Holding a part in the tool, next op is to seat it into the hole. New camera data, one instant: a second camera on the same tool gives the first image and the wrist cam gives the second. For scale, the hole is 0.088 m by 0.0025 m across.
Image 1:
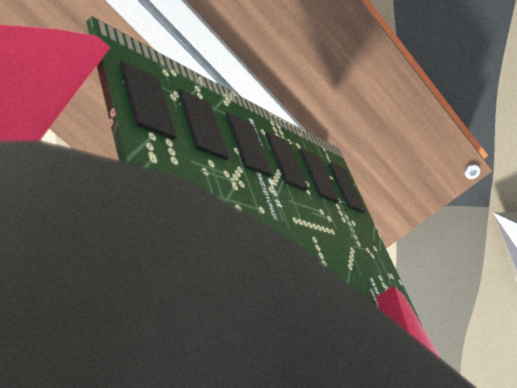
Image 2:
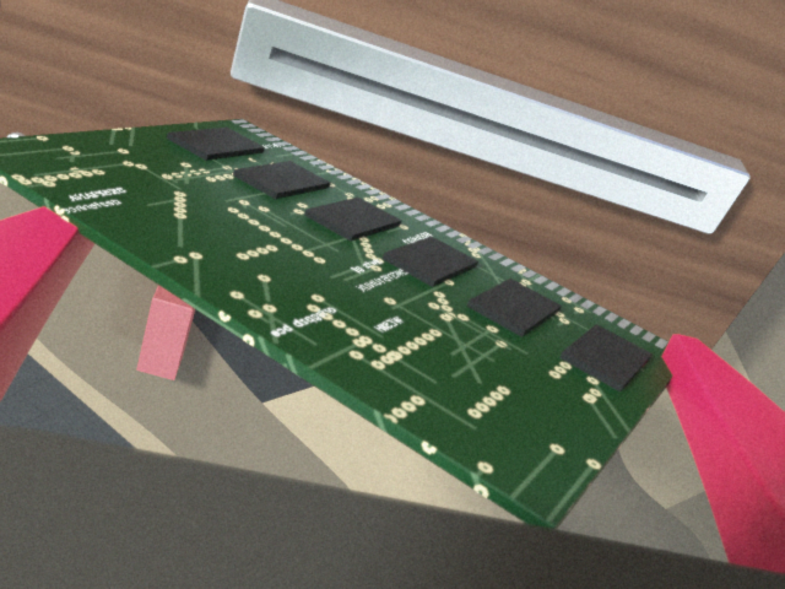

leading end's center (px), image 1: (243, 100)

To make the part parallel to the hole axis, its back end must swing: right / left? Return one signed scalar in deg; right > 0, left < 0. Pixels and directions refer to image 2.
26

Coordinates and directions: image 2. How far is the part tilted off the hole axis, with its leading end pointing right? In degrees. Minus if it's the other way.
26
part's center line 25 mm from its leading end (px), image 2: (357, 254)
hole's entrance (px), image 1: (199, 58)
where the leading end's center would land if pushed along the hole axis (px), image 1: (239, 66)

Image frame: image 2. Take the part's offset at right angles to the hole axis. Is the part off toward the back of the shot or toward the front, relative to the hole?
Toward the back
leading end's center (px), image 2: (439, 226)
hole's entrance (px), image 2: (497, 128)
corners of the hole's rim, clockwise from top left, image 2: (279, 48), (702, 190), (695, 200), (275, 61)
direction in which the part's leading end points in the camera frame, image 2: [0.51, -0.22, 0.83]
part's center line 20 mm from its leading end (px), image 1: (270, 168)
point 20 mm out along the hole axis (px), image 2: (503, 181)
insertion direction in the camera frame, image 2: [0.04, -0.60, 0.80]
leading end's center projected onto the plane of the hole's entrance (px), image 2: (439, 143)

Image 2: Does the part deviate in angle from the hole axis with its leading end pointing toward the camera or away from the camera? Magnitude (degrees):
25° away

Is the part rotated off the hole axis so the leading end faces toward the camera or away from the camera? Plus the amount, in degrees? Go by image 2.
25° away
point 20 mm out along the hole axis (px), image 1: (197, 79)

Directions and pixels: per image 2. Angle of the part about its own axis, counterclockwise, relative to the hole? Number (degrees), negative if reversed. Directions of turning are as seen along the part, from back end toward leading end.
4

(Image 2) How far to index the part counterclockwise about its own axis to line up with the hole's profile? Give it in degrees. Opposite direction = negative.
-4
